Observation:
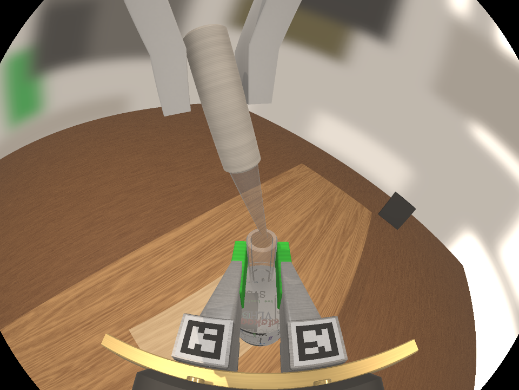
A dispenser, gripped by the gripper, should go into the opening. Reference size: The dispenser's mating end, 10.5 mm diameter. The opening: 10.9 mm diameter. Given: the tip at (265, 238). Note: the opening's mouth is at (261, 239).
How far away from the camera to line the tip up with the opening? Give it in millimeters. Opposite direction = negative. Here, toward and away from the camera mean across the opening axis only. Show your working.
Tip at (265, 238), opening at (261, 239)
Gap along the axis ≈ 1.6 mm
Pushed straight in, it lands at (265, 240)
Its miss has a component of 1.2 px nearer to the camera
Scale that way ≈ 1.59 px/mm
Offset = 1.2 / 1.59 = 0.8 mm
=> 0.8

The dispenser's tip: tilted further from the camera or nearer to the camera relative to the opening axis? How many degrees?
0°

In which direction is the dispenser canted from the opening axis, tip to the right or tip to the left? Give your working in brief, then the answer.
Tip at (265, 238)
50 mm back along its center line: (233, 133)
If it were straight, that would be at (268, 129)
The difference has a component of 35.6 px to the left
At about 3.18 px/mm, that's 35.6 / 3.18 = 11.2 mm
Its tail end leans asin(11.2 / 50) = 13° that way, so its tip points to the right
=> Right
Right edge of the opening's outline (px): (273, 239)
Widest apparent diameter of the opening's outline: 23 px
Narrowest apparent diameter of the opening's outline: 17 px
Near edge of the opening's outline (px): (261, 248)
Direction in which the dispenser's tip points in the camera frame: [0.22, 0.79, 0.58]
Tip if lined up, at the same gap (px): (261, 237)
